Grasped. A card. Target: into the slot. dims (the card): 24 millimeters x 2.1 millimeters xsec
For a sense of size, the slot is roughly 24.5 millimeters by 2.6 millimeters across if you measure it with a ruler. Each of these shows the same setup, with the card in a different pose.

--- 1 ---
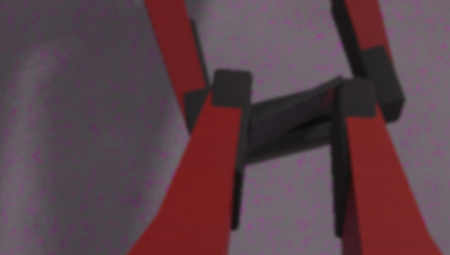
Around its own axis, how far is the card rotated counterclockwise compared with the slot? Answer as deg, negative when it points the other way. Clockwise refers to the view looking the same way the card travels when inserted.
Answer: 12
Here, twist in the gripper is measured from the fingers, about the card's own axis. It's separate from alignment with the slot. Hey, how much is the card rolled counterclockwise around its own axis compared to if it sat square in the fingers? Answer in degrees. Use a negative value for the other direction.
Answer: 30
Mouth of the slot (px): (288, 127)
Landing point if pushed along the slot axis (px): (288, 127)

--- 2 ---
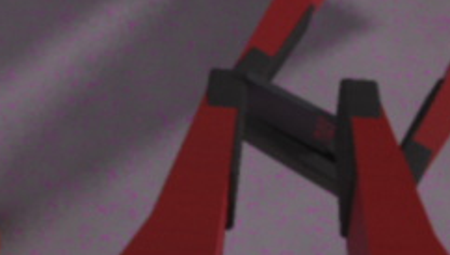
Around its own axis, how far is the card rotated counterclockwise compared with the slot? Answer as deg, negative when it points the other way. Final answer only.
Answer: 3
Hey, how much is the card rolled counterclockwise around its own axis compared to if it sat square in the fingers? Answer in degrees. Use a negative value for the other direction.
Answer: -24
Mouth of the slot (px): (299, 138)
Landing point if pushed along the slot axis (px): (286, 129)

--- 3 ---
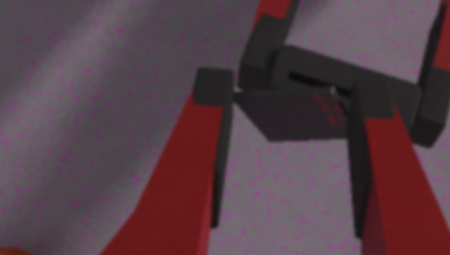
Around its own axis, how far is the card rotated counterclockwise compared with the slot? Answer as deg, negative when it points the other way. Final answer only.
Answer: 16
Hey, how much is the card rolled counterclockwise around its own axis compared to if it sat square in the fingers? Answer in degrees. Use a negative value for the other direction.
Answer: 1
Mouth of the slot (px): (330, 88)
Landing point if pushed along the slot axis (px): (312, 141)

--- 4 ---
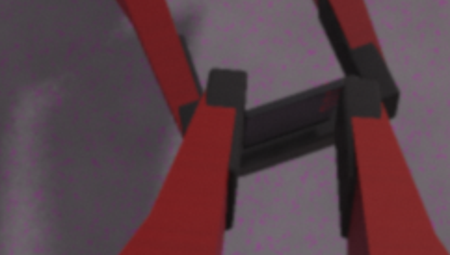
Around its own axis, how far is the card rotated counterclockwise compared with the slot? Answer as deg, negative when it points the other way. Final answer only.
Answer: 0
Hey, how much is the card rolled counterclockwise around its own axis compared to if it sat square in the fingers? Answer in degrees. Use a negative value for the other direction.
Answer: 24
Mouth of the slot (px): (285, 130)
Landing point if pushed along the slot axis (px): (286, 130)

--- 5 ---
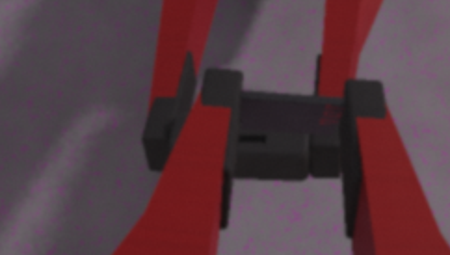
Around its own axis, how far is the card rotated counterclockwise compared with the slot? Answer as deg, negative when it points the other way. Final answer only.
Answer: 0
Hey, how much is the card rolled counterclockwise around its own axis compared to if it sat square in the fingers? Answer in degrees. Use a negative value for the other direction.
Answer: 0
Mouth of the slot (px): (225, 137)
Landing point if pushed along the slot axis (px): (292, 170)

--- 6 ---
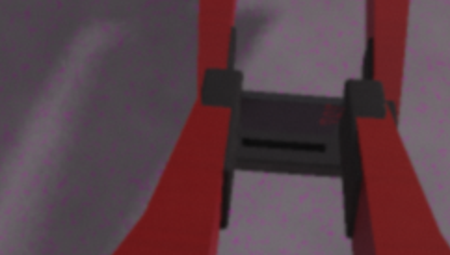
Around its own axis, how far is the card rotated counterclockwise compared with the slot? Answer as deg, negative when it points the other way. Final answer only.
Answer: 0
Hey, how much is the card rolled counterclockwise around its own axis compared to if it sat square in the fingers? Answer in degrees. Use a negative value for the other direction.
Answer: 0
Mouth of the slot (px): (283, 145)
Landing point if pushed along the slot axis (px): (283, 145)

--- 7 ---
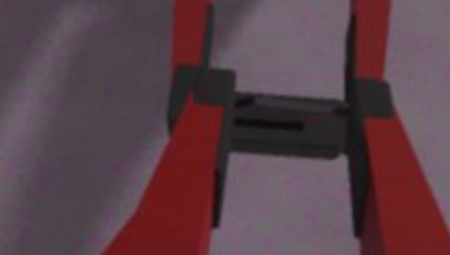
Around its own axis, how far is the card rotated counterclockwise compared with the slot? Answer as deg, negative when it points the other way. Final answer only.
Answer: 0
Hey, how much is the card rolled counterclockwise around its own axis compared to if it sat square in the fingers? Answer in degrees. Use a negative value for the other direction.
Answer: -1
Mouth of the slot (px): (260, 123)
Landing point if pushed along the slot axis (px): (260, 122)
